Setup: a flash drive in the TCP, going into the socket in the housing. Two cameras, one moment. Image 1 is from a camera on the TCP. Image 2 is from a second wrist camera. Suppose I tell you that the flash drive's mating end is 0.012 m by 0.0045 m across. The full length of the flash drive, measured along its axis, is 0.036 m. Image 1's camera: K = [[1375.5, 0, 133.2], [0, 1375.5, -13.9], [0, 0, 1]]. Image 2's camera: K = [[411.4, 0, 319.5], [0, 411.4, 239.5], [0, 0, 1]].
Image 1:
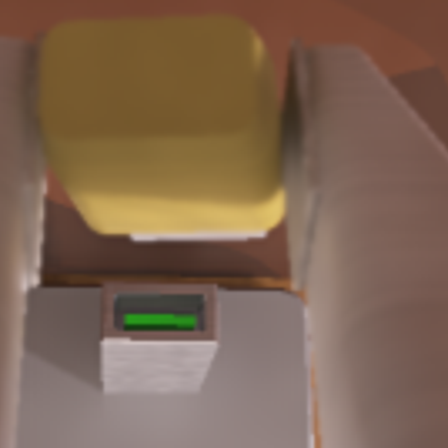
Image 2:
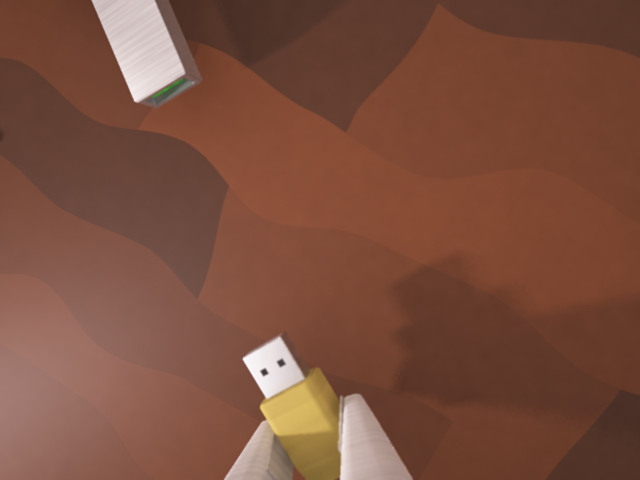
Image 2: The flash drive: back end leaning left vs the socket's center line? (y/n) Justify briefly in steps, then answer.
Tip at [264, 344]
30 mm back along its center line: [326, 448]
If it were straight, that would be at [310, 454]
The difference has a component of 16.9 px right
At about 4.1 px/mm, that's 16.9 / 4.1 = 4.1 mm
Its back end leans asin(4.1 / 30) = 8° that way, so its tip points left
Answer: No
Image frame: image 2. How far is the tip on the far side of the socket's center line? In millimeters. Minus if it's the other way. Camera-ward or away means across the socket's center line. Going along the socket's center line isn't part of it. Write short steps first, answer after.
Tip at [264, 344], socket at [169, 92]
Gap along the axis ≈ 69.4 mm
Pushed straight in, it lands at [156, 90]
Its miss has a component of 5.8 px closer to the camera
Scale that way ≈ 1.85 px/mm
Offset = 5.8 / 1.85 = 3.1 mm
Answer: -3.1
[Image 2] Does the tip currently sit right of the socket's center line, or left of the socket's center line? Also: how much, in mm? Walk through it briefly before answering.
Tip at [264, 344], socket at [169, 92]
Gap along the axis ≈ 69.4 mm
Pushed straight in, it lands at [156, 90]
Its miss has a component of 12.1 px left
Scale that way ≈ 4.01 px/mm
Offset = 12.1 / 4.01 = 3.0 mm
Answer: Left, 3.0 mm
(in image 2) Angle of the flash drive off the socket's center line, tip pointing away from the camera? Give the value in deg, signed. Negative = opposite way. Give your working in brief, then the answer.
If it were straight, the flash drive would be seen about 100° from end-on
It's seen about 96° from end-on
Its back end leans 100 - 96 = 4° closer to the camera, so its tip points farther from the camera
Answer: +4
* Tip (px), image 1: [198, 215]
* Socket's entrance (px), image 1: [160, 312]
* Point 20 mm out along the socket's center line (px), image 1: [165, 281]
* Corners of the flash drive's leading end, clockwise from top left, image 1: [132, 192], [264, 189], [265, 238], [131, 240]
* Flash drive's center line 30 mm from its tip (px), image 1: [157, 104]
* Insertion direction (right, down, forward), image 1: [-0.01, 0.40, 0.91]
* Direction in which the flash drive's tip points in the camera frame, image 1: [0.14, 0.41, 0.90]
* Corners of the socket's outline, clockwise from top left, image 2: [144, 101], [183, 77], [194, 83], [157, 105]
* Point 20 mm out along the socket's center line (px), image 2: [200, 162]
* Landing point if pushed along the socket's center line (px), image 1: [169, 343]
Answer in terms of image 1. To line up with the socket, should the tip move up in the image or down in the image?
Up
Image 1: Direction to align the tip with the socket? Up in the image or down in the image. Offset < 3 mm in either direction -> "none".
Up
